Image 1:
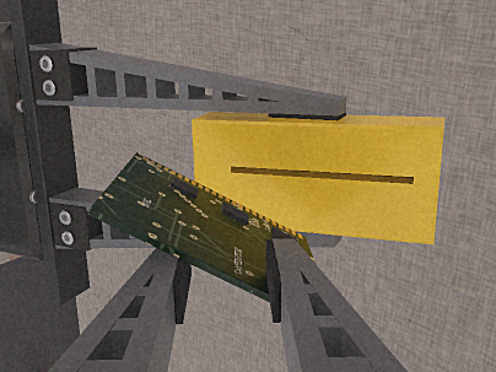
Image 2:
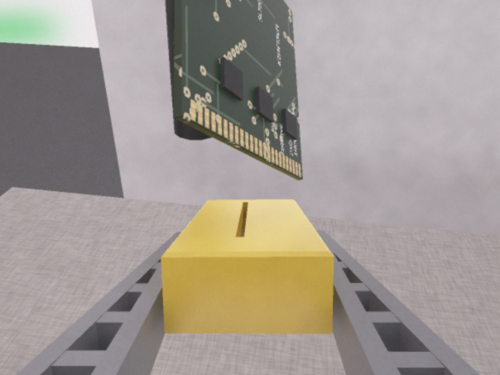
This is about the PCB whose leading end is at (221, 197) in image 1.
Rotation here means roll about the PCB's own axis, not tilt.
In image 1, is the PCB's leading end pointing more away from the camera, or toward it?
Away

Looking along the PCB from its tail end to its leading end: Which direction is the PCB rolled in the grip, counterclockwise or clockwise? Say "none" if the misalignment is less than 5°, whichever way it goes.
Clockwise

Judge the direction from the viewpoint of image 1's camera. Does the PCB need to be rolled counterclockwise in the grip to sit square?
Yes

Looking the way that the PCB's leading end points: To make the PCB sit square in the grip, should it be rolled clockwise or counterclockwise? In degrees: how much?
29° counterclockwise

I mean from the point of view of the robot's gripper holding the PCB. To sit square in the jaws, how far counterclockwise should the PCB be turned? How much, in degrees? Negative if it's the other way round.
29
